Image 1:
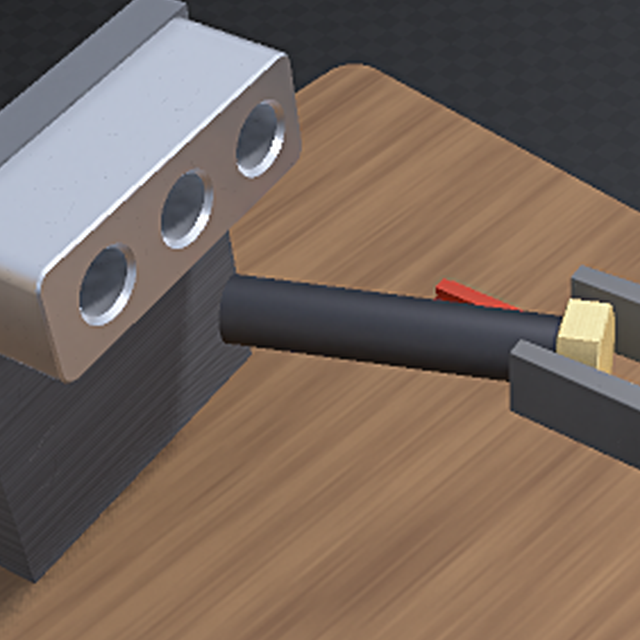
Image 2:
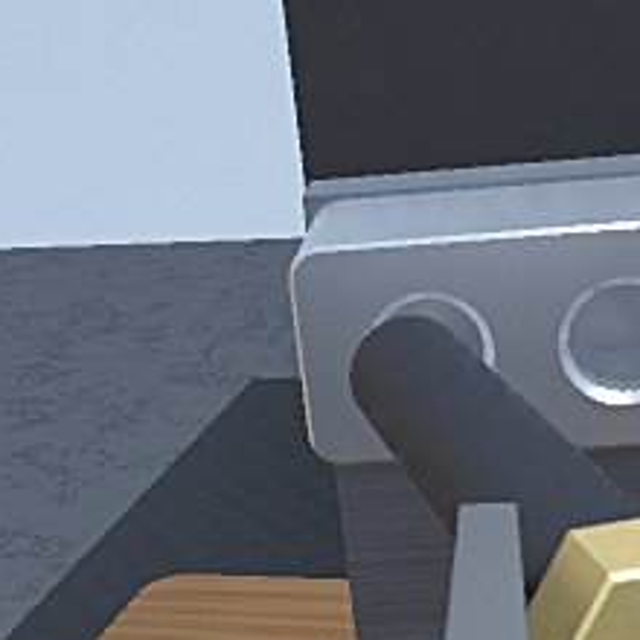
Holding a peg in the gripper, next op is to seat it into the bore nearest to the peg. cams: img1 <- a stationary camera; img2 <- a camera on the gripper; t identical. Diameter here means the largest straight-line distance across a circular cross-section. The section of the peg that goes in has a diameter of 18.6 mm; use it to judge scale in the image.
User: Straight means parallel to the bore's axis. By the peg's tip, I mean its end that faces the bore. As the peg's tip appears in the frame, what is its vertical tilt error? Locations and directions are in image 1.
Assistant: Tip tilted down
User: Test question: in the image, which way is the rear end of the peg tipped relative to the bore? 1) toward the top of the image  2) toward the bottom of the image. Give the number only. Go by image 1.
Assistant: 1
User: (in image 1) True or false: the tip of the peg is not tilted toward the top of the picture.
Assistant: True
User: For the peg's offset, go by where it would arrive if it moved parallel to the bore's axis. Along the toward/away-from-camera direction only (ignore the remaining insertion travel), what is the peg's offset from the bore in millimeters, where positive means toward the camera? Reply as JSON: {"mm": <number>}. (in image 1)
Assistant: {"mm": 9.5}
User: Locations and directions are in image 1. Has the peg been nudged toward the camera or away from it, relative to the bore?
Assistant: Toward it
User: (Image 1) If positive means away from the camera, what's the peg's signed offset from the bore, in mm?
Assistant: -9.5 mm
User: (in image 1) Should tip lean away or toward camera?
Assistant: away
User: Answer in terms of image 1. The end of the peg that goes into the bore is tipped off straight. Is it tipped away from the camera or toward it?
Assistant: toward
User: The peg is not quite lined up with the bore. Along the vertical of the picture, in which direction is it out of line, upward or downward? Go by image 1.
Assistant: Upward
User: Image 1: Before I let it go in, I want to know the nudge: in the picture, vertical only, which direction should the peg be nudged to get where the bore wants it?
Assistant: Down
